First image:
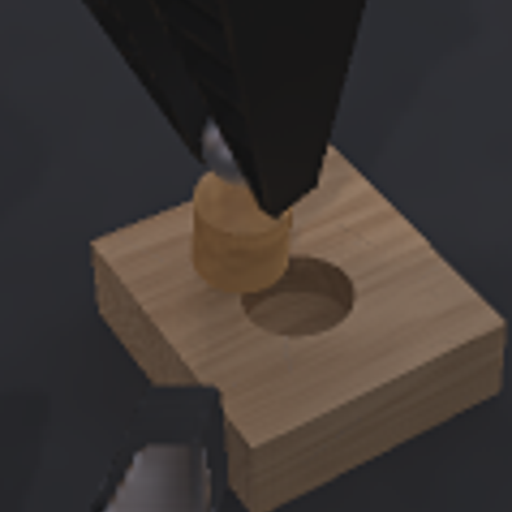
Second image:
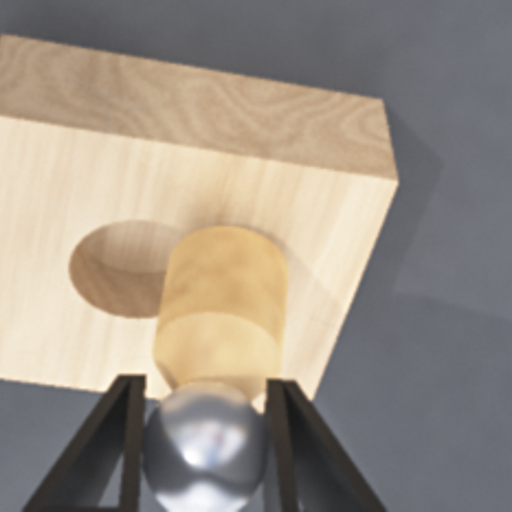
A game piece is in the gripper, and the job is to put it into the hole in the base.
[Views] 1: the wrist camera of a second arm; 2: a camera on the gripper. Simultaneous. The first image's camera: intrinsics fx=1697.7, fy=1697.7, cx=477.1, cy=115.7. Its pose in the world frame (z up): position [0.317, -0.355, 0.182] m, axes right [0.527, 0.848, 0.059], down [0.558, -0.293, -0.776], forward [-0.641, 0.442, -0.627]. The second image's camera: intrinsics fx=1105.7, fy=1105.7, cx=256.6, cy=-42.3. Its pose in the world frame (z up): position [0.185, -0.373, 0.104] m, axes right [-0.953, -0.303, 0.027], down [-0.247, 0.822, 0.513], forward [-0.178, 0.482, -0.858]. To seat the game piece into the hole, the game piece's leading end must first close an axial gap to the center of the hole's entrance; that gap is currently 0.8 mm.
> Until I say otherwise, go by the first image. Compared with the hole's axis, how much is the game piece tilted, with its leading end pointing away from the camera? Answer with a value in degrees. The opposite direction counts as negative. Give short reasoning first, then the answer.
If it were straight, the game piece would be seen about 46° from end-on
It's seen about 42° from end-on
Its tail end leans 46 - 42 = 4° towards the camera, so its leading end points away from the camera
Answer: 4
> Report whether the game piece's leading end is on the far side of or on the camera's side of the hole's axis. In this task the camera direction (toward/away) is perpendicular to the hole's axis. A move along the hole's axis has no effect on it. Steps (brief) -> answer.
The first image: leading end at (240, 259), hole at (298, 295)
The second image: leading end at (229, 267), hole at (138, 271)
Let g be the gap along the axis, d the offset away from the first image's camera, and s the offset to the right in the first image
s ≈ -7.9 mm
In the first image it looks 5.2 mm out along the axis: 0.71 g + 0.71 d + 0.02 s = 5.2
In the second image it looks 10.1 mm across the axis (right is positive): 0.8 d - 0.59 s = 10.1
Solving: g = 0.7 mm, d = 6.8 mm
Answer: Far side
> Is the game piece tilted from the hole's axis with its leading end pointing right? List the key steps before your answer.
Leading end at (240, 259)
10 mm back along its center line: (243, 210)
If it were straight, that would be at (238, 206)
The difference has a component of 5.2 px right
At about 7.39 px/mm, that's 5.2 / 7.39 = 0.7 mm
Its tail end leans asin(0.7 / 10) = 4° that way, so its leading end points left
Answer: No
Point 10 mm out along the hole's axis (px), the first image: (297, 242)
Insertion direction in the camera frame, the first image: [-0.06, 0.78, 0.63]
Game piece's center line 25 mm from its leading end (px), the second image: (202, 469)
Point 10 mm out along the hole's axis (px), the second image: (132, 342)
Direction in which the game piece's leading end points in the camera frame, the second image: [0.08, -0.51, 0.86]
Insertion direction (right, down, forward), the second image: [-0.03, -0.51, 0.86]
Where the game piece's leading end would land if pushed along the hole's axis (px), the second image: (229, 261)
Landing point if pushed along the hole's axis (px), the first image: (240, 263)
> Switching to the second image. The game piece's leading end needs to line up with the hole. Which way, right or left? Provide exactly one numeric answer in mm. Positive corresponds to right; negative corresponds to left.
-10.2
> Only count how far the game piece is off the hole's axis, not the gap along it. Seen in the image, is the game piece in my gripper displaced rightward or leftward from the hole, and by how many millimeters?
Rightward, 10.2 mm
